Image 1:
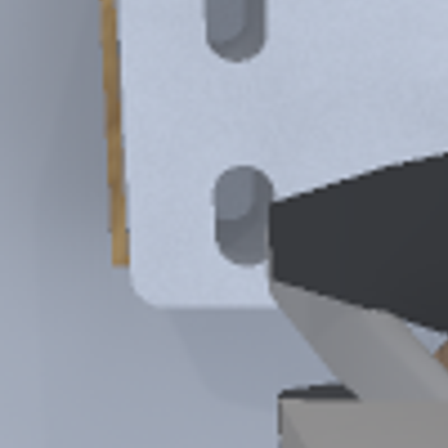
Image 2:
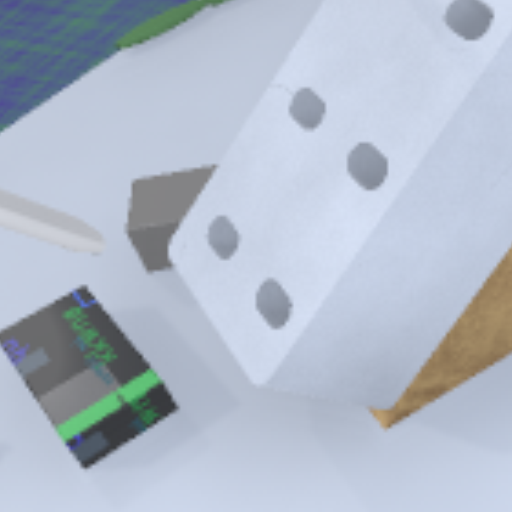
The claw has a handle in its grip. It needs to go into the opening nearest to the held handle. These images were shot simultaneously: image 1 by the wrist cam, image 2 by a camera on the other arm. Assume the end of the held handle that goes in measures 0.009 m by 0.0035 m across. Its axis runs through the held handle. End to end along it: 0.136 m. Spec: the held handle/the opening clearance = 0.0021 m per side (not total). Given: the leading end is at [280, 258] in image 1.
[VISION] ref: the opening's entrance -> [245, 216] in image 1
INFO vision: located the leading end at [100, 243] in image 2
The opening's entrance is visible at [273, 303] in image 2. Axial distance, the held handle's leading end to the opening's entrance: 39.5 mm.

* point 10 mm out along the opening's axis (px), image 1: [251, 229]
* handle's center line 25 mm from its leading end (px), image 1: [307, 285]
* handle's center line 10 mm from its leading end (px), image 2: [44, 223]
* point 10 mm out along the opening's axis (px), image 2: [235, 292]
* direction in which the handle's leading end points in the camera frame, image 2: [0.62, 0.29, 0.73]
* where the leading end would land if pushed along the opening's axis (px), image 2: [270, 295]
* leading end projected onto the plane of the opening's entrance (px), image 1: [249, 200]
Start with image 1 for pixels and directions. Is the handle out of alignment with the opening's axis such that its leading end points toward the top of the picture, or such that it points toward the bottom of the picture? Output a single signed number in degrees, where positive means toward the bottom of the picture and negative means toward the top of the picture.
5.0
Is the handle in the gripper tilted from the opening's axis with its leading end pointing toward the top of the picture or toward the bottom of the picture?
down
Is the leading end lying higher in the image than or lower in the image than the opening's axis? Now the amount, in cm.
0.2 cm higher
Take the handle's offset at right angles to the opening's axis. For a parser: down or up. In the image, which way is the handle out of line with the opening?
up
